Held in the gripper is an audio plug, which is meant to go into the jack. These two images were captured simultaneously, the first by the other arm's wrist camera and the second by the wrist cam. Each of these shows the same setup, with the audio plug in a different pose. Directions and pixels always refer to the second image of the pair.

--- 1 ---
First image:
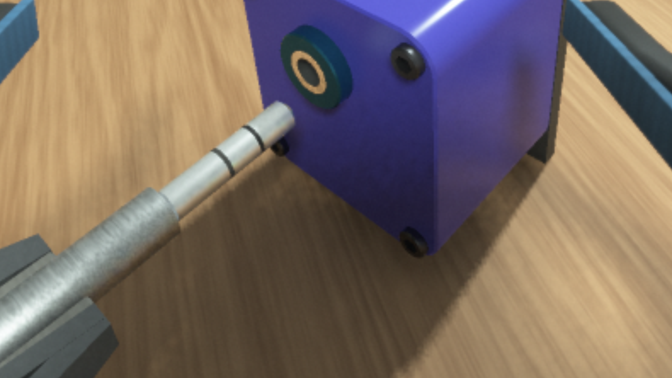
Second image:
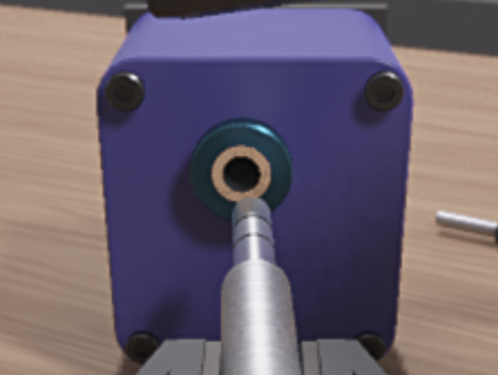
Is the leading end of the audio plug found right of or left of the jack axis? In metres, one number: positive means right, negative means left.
0.0020
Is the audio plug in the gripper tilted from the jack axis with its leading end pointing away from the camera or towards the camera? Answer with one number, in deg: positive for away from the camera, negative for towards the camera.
0
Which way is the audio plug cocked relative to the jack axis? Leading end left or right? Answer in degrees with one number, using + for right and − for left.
-2
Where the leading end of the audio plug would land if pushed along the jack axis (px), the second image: [251, 195]
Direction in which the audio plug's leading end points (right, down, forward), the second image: [-0.03, -0.46, 0.89]

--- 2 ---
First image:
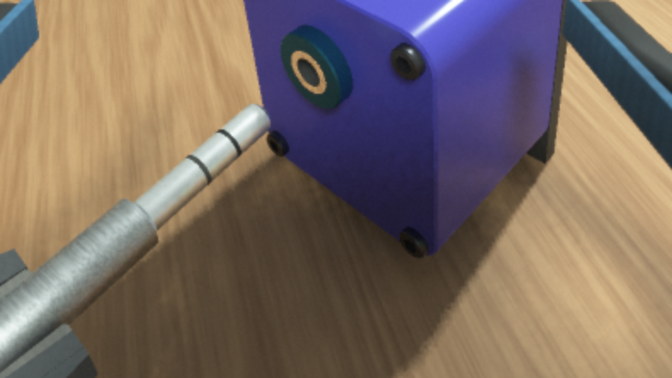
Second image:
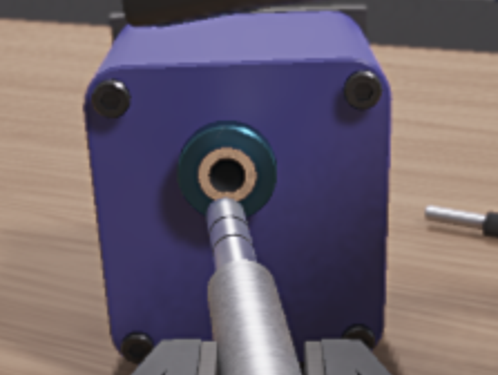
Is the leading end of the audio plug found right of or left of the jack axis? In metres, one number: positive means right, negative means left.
-0.0001
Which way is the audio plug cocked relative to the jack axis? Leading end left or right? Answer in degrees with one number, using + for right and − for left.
-6
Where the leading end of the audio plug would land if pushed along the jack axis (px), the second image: [226, 187]
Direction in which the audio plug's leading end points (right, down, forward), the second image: [-0.11, -0.46, 0.88]

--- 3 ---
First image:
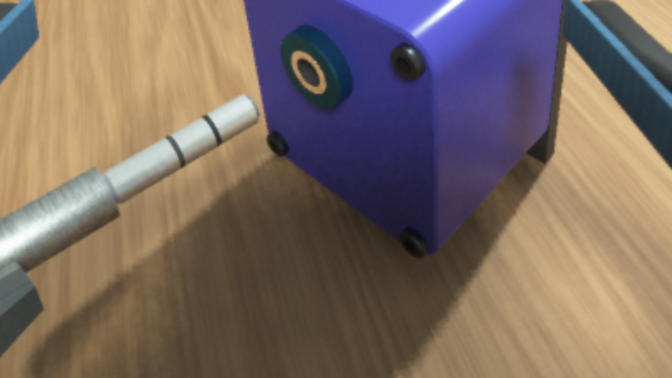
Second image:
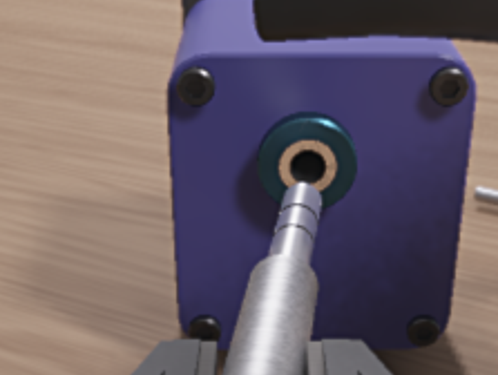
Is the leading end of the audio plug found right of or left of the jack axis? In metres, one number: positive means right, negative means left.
-0.0014
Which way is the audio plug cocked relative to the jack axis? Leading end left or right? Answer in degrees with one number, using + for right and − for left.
7
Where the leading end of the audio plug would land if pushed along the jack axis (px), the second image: [300, 167]
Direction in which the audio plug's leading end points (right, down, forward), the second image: [0.13, -0.51, 0.85]

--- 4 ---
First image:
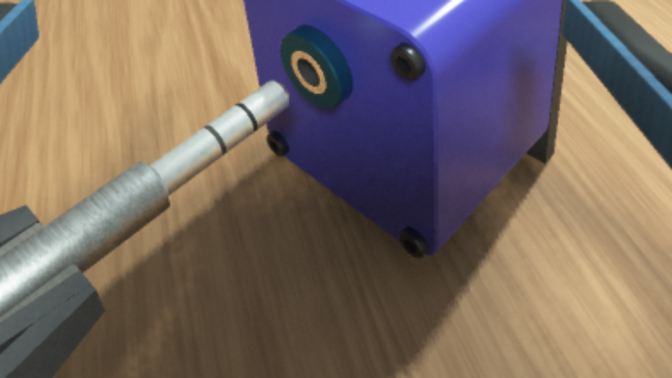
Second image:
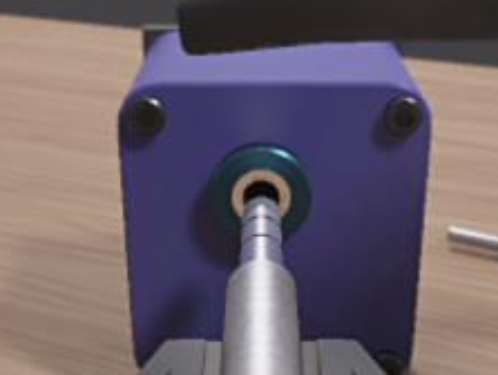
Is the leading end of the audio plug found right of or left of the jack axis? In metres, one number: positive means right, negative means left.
0.0000
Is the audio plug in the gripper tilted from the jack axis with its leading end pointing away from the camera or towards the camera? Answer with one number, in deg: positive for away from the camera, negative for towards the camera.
0
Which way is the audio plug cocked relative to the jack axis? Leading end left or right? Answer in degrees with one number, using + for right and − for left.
0
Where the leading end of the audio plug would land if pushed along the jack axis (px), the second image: [261, 197]
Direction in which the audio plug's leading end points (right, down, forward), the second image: [0.00, -0.46, 0.89]
